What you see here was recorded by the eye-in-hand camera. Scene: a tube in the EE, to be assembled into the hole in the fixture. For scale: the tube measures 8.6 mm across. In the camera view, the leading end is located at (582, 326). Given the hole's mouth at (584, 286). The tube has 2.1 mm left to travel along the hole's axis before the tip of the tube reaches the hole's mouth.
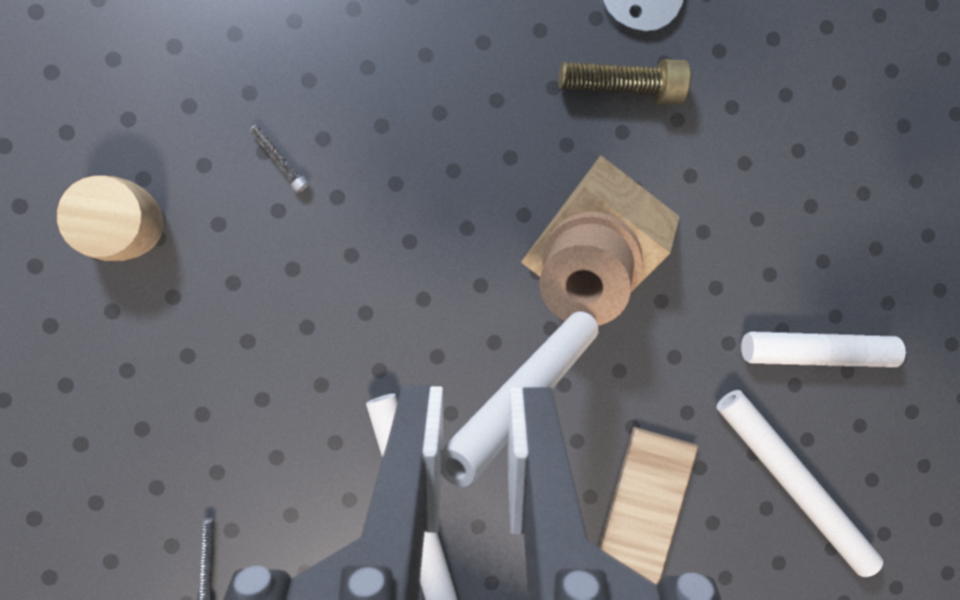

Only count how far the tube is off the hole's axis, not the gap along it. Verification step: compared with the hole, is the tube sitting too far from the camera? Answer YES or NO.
YES

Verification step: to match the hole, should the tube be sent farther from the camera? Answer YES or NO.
NO

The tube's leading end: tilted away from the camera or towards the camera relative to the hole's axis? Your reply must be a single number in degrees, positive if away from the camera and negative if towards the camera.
1

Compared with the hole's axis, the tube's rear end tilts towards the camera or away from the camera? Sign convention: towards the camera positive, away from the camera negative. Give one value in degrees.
1

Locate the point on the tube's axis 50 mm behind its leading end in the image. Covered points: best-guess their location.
(496, 422)

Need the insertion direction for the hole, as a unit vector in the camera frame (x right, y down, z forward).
[0.27, -0.45, 0.85]

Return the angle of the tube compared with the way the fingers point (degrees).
29°

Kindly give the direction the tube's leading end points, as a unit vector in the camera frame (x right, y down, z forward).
[0.48, -0.36, 0.80]

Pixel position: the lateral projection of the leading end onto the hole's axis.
(583, 290)

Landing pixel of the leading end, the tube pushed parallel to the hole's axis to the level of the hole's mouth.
(583, 323)
